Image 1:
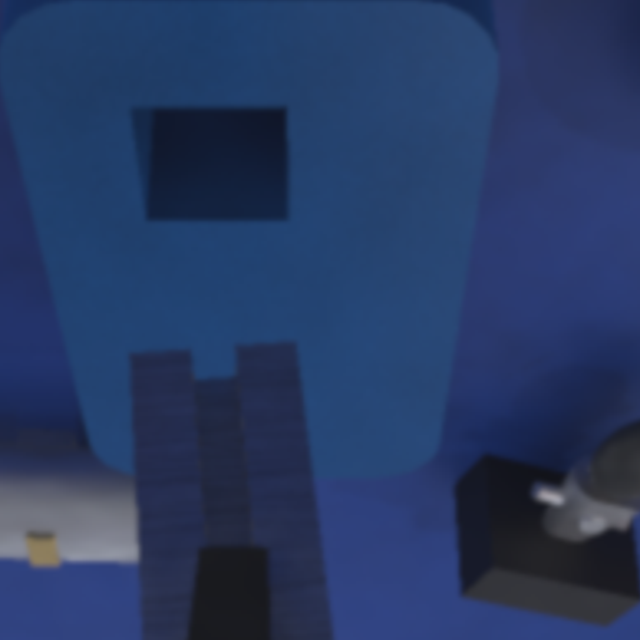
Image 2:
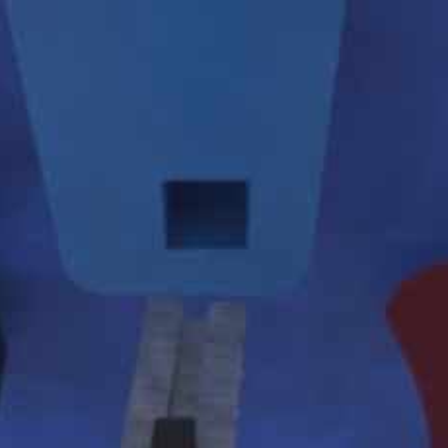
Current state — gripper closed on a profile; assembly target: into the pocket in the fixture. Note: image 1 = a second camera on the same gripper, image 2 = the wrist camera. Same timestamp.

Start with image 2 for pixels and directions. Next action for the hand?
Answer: Swing the profile's tail end 6 deg to the right and 3 deg toward the viewer, pivoting on its leading end. Shift the profile 1.2 mm to the right and 1.0 mm away from the viewer. Then slide it straight in.
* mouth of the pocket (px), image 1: (213, 166)
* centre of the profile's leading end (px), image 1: (217, 400)
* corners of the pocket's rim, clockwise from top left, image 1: (129, 106), (287, 106), (288, 220), (146, 220)
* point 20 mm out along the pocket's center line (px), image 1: (207, 318)
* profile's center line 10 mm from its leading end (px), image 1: (224, 486)
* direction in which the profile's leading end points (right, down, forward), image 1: [-0.10, -0.87, 0.49]
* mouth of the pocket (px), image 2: (206, 216)
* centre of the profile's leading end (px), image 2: (198, 332)
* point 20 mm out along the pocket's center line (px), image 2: (206, 296)
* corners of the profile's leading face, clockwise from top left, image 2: (148, 296), (246, 304), (243, 364), (154, 357)
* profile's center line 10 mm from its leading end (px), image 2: (191, 382)
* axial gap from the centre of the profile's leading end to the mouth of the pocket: 29.0 mm
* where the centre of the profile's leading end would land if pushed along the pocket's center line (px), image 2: (199, 211)
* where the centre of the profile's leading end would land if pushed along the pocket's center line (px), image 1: (225, 174)
